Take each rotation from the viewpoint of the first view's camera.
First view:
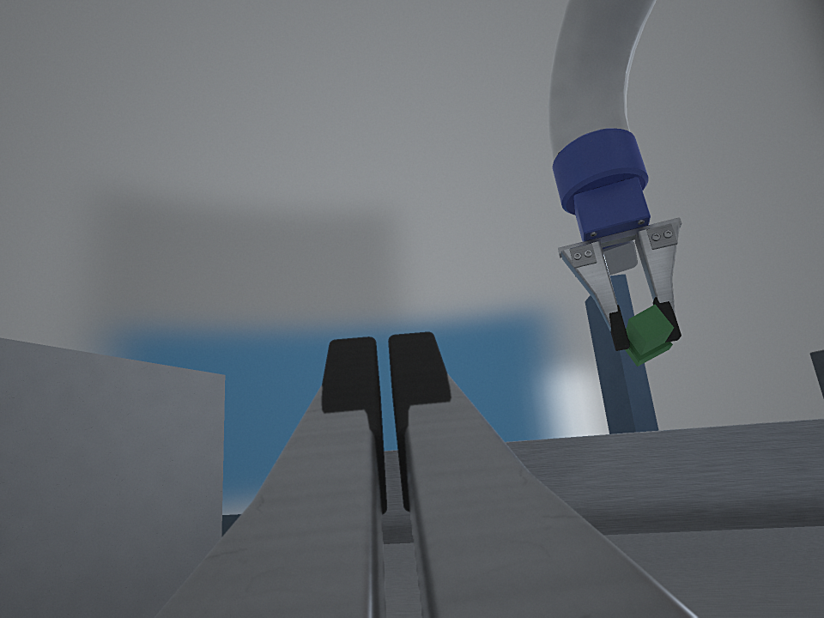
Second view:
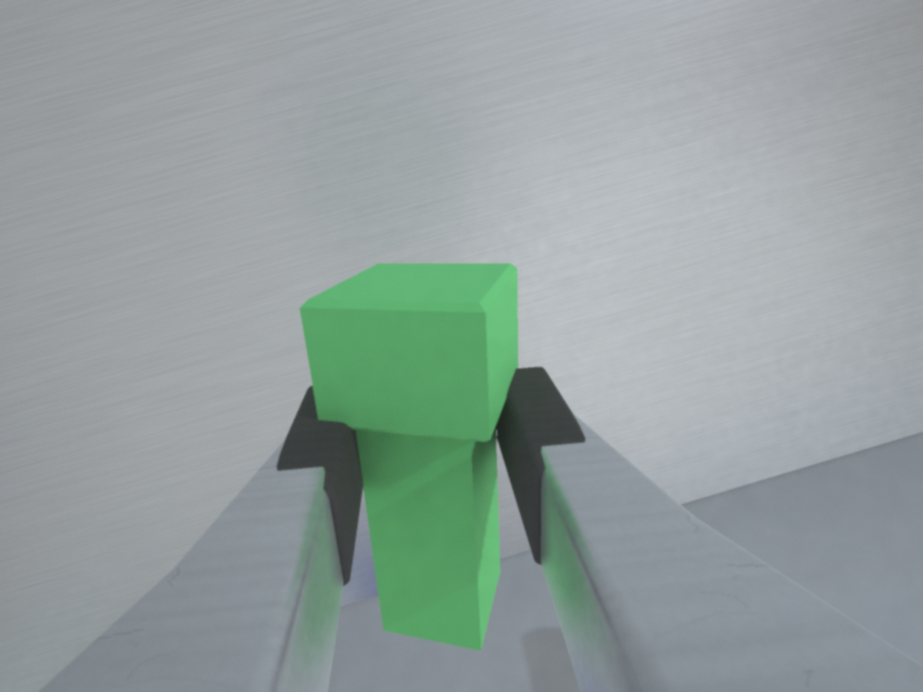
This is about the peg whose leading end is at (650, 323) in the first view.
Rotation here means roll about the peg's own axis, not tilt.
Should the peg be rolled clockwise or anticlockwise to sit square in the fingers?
Clockwise

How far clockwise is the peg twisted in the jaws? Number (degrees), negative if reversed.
-20
